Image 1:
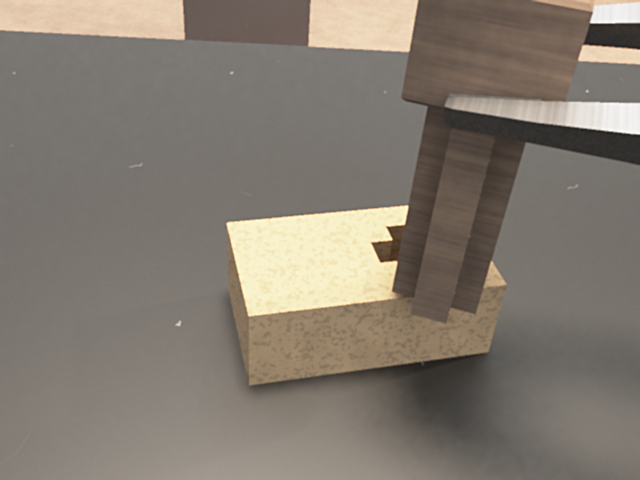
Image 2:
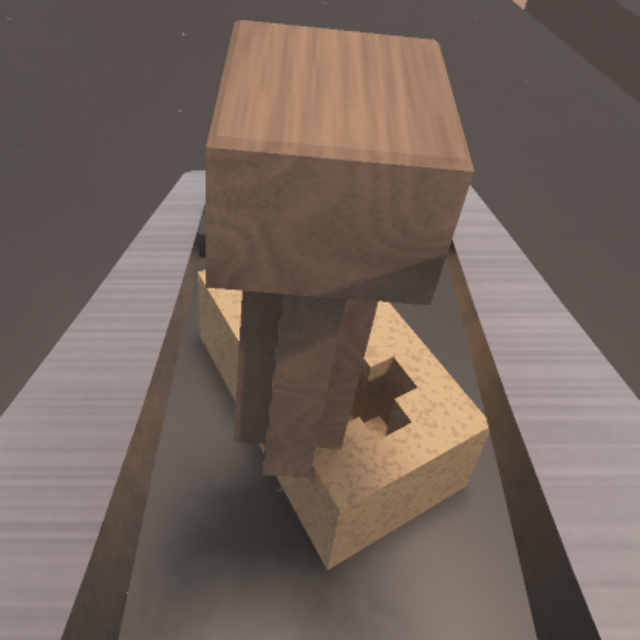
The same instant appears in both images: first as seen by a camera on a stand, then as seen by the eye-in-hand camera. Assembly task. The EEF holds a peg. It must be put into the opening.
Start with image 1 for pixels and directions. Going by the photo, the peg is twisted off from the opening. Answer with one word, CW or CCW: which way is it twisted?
CW
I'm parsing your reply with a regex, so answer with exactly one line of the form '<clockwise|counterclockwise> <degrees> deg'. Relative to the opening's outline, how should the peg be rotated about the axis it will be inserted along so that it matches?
counterclockwise 31 deg
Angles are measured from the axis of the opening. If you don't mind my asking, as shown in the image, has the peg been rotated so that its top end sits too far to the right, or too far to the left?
Its top end sits 2° too far to the right.
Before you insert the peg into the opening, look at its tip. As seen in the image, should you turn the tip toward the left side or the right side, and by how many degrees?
The right side, 2 degrees
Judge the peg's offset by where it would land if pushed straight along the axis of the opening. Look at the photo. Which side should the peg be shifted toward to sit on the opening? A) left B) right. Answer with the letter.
A
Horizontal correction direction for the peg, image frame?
left
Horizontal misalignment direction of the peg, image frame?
right
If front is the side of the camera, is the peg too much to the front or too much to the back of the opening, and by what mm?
Too much to the front, 17.8 mm.
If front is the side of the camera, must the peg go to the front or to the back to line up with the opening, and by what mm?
To the back, 17.8 mm.
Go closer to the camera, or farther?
Farther.
